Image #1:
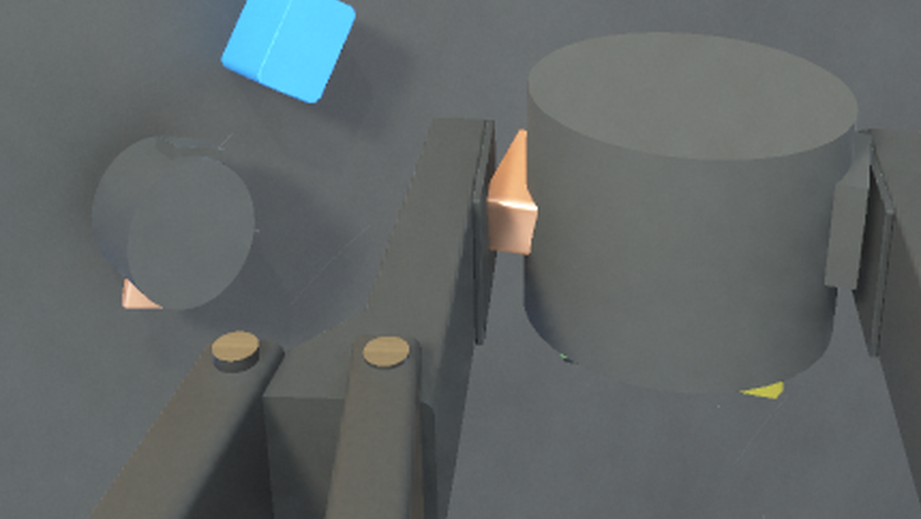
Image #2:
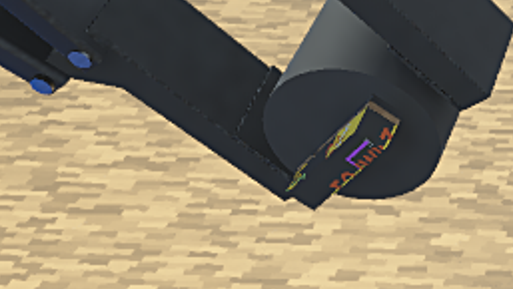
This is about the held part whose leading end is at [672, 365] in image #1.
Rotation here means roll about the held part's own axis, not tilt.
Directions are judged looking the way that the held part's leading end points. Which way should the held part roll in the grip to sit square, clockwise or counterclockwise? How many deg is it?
11° counterclockwise
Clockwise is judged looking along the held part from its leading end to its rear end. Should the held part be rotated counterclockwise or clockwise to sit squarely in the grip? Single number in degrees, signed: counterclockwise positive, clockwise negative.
-11
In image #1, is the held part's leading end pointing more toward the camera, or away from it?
away
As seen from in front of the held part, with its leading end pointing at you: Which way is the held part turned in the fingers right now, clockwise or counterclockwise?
counterclockwise
